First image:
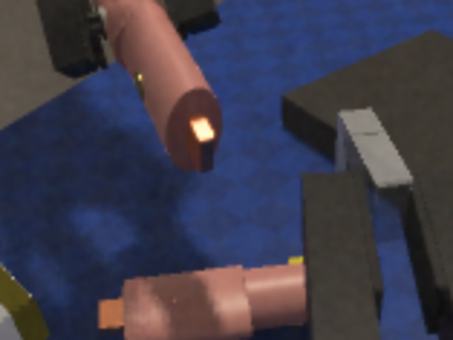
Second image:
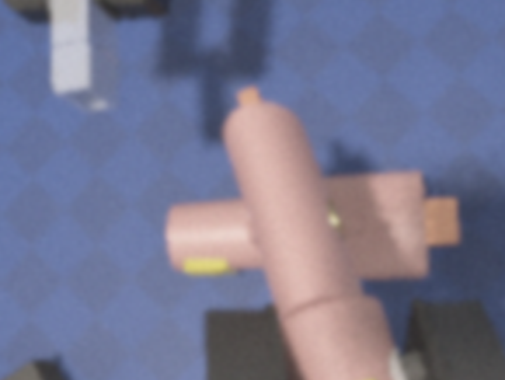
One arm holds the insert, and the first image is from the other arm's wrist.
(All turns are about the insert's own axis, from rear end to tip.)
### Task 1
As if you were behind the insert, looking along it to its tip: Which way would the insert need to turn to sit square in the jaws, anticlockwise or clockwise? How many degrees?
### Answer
clockwise, 20°
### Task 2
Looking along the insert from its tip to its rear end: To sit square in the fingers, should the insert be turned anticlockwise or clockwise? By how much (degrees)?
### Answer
anticlockwise, 20°
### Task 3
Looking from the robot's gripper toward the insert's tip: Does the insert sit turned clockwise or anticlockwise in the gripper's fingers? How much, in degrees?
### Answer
anticlockwise, 20°
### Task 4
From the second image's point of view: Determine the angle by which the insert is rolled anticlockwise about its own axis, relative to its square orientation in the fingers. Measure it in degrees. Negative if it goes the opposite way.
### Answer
20
